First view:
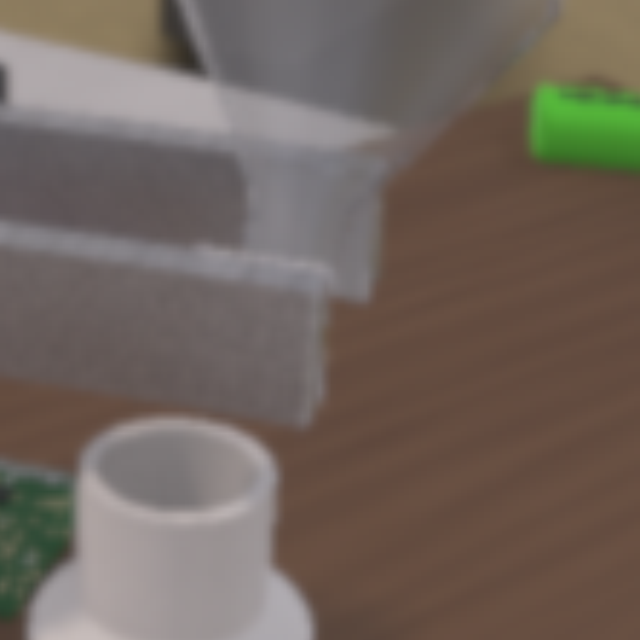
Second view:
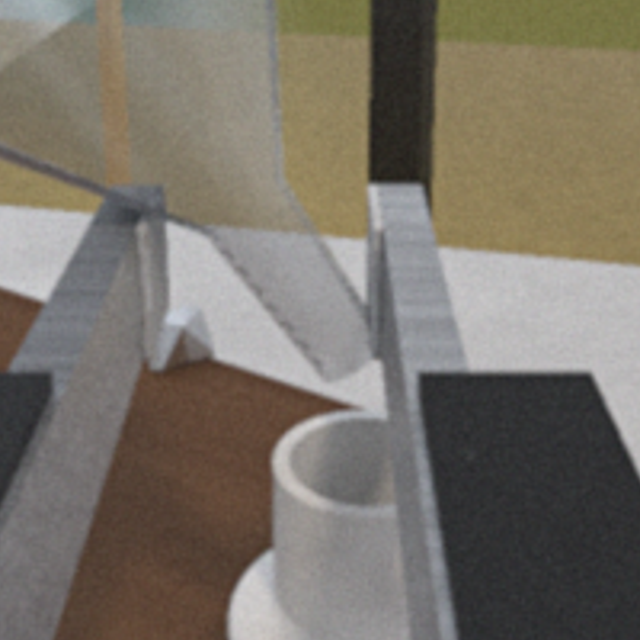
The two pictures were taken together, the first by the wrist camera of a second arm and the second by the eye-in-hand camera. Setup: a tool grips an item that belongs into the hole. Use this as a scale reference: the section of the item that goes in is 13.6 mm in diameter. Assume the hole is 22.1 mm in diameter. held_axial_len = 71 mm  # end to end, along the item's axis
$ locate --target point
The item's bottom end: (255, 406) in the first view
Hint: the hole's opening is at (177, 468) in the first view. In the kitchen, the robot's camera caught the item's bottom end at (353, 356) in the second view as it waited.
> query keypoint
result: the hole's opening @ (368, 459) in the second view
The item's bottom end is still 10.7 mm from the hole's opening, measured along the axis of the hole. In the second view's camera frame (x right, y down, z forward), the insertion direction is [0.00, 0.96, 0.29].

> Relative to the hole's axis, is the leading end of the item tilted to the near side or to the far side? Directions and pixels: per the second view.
near side
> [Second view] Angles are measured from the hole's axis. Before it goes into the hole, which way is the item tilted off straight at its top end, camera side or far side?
Far side
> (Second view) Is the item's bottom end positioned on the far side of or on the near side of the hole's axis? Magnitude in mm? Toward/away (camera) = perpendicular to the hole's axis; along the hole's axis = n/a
far side, 9.7 mm
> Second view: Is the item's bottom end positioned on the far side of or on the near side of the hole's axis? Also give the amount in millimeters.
far side, 9.7 mm
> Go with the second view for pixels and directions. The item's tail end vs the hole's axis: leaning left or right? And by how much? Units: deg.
left, 34.4 deg
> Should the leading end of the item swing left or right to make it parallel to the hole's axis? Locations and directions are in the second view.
left
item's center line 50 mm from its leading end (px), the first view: (338, 46)
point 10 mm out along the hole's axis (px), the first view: (180, 404)
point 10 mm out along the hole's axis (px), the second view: (369, 394)
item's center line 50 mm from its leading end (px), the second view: (148, 73)
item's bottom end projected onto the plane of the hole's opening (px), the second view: (352, 422)
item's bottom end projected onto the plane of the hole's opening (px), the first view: (250, 474)
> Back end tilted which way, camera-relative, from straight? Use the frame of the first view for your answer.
Away from the camera.
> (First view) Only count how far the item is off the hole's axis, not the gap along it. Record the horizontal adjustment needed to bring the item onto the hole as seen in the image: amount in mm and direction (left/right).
9.9 mm left
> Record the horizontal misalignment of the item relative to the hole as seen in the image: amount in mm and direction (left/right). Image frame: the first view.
9.9 mm right
